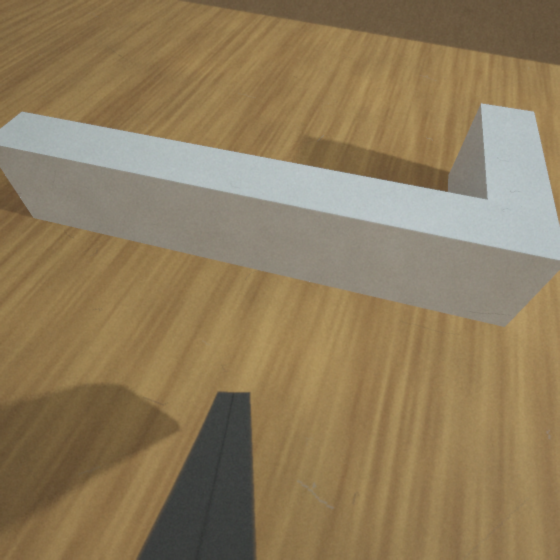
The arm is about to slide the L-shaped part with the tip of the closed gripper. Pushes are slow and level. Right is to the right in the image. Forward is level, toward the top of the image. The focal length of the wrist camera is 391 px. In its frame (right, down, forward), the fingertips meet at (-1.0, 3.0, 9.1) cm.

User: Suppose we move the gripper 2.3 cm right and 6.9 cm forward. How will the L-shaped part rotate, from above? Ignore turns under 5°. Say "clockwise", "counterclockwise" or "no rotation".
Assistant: no rotation

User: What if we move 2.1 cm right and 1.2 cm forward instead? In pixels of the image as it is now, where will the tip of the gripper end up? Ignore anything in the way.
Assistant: (320, 364)
